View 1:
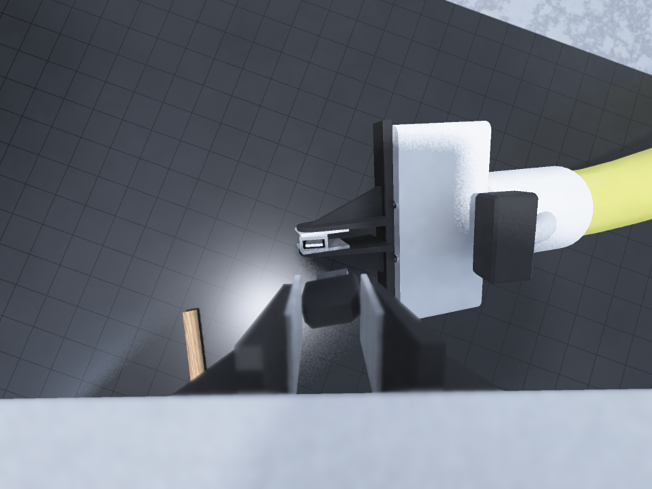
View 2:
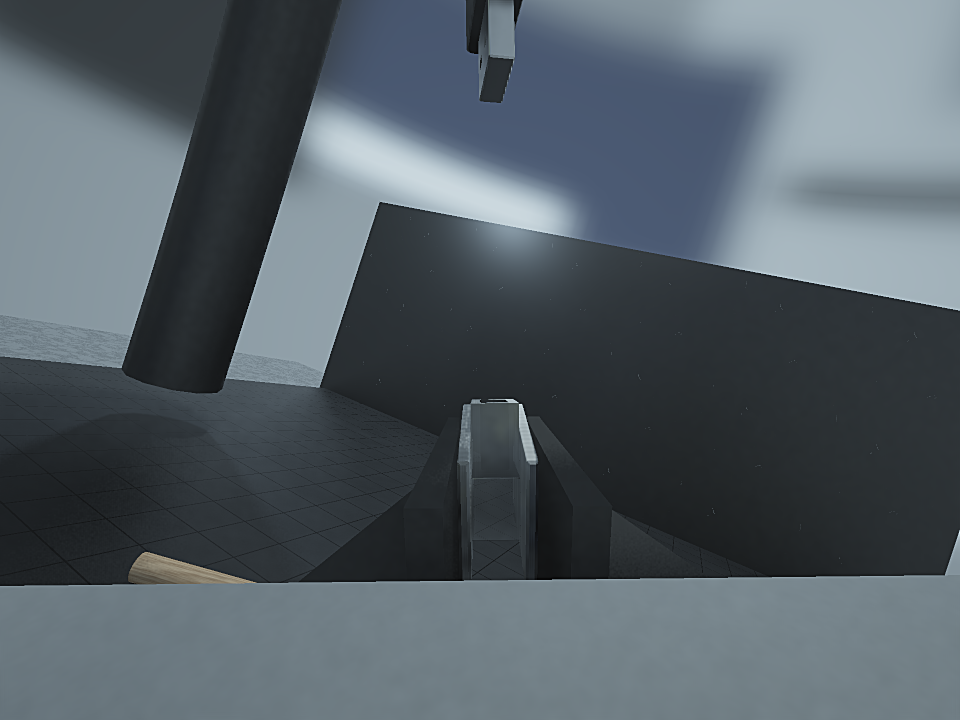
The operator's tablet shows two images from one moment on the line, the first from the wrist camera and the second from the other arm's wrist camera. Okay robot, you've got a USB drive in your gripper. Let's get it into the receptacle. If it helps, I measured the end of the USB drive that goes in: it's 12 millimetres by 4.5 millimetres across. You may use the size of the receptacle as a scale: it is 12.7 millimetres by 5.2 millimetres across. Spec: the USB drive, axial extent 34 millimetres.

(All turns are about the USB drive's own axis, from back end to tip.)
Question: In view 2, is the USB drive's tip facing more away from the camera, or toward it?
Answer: toward

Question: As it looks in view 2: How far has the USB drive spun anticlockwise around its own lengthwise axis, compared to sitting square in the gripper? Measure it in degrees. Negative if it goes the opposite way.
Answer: -12

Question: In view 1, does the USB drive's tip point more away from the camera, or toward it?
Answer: away

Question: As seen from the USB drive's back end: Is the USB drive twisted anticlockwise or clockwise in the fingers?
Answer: anticlockwise

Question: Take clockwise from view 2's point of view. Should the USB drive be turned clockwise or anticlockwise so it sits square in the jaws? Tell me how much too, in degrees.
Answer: anticlockwise, 12°

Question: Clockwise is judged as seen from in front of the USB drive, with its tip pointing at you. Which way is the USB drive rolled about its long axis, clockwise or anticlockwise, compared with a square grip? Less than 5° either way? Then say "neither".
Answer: clockwise
